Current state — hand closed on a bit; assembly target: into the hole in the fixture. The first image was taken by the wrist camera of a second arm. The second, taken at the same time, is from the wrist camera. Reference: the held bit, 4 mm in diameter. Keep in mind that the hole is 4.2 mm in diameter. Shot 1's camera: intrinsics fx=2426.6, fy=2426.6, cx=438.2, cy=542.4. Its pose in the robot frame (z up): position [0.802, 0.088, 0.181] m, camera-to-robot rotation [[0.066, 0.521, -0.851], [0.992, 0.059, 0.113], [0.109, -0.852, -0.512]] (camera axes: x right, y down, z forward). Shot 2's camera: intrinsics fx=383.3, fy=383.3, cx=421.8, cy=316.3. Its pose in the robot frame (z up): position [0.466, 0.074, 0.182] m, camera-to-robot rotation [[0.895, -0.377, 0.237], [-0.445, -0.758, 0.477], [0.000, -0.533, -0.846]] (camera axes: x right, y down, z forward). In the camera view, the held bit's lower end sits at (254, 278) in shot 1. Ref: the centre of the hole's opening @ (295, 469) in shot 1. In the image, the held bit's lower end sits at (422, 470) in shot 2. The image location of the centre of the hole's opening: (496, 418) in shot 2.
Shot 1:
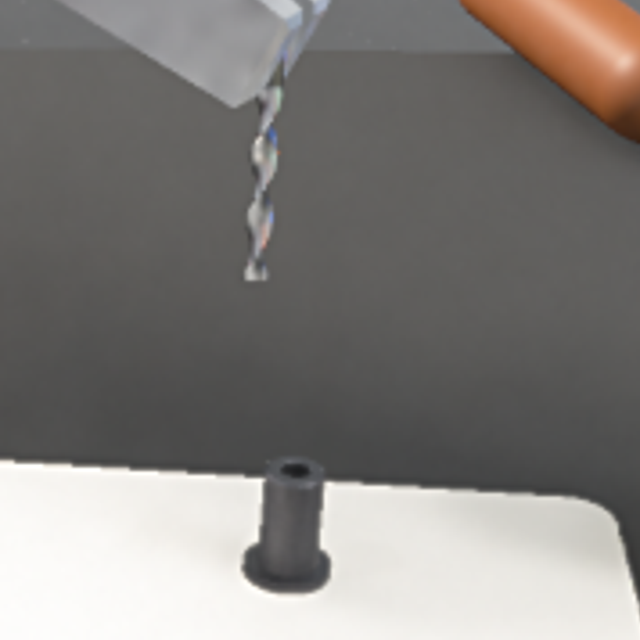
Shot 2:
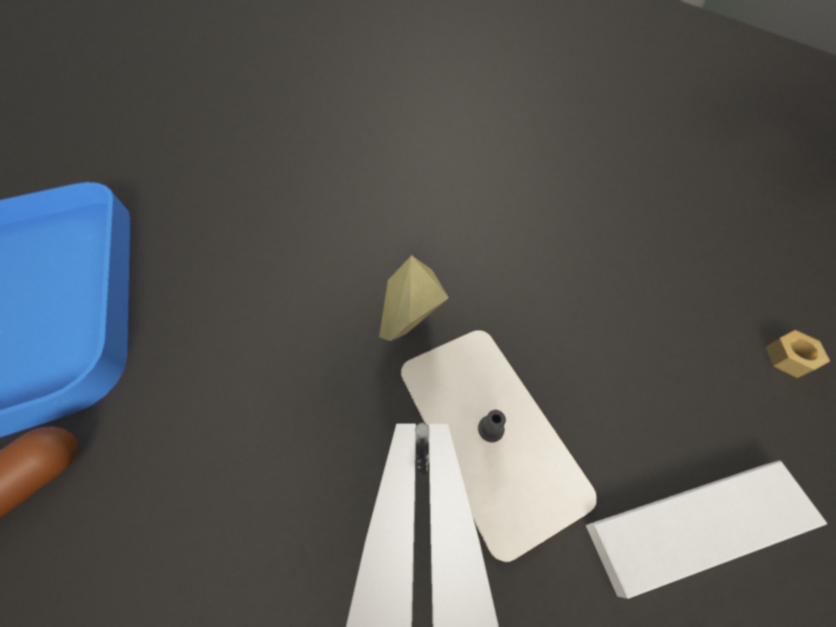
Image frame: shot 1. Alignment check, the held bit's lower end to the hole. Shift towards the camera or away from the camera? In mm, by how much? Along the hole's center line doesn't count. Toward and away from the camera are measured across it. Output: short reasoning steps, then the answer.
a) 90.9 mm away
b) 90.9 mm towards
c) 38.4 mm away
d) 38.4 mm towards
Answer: Shot 1: leading end at (254, 278), hole at (295, 469)
Shot 2: leading end at (422, 470), hole at (496, 418)
Let g be the gap along the axis, d the offset away from shot 1's camera, and s the offset to the right in shot 1
s ≈ -8.0 mm
In shot 1 it looks 27.3 mm out along the axis: 0.87 g + 0.49 d + 0.01 s = 27.3
In shot 2 it looks -30.7 mm out along the axis: 0.35 g - 0.78 d + 0.53 s = -30.7
Solving: g = 9.9 mm, d = 38.4 mm
Final answer: d
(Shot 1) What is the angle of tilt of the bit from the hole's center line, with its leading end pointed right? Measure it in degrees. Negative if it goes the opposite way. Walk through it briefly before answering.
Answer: Leading end at (254, 278)
20 mm back along its center line: (264, 150)
If it were straight, that would be at (264, 150)
The difference has a component of 0.0 px left
At about 7.07 px/mm, that's 0.0 / 7.07 = 0.0 mm
Its rear end leans asin(0.0 / 20) = 0° that way
Final answer: 0
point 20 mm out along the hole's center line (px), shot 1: (307, 337)
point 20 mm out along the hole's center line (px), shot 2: (505, 402)
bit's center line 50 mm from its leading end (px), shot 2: (422, 433)
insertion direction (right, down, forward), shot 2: [0.00, 0.53, 0.85]
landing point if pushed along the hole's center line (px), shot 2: (422, 475)
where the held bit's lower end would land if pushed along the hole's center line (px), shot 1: (249, 337)
